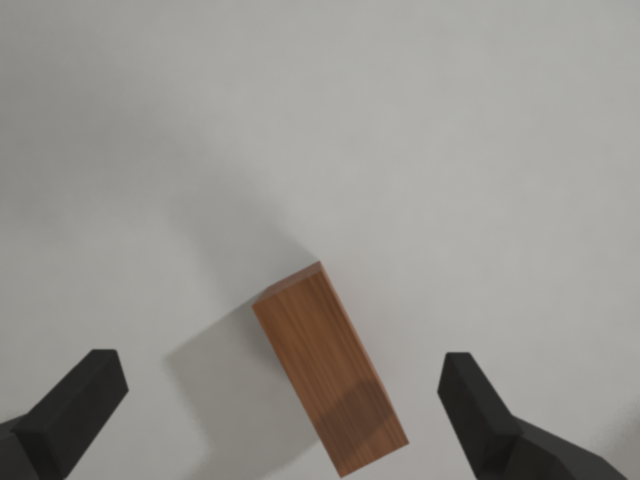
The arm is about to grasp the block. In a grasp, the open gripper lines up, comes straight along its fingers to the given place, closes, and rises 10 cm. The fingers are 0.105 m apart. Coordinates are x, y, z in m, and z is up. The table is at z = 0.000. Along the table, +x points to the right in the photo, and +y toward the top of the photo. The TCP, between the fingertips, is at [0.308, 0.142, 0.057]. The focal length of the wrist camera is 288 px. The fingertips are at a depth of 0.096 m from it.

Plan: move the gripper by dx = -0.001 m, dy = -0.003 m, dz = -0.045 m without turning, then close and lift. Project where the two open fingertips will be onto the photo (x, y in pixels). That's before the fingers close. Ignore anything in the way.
[184, 332] and [399, 334]

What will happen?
It's held firmly, and lifts cleanly.

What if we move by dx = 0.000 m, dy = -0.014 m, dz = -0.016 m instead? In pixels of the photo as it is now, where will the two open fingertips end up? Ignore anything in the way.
[152, 385] and [422, 387]
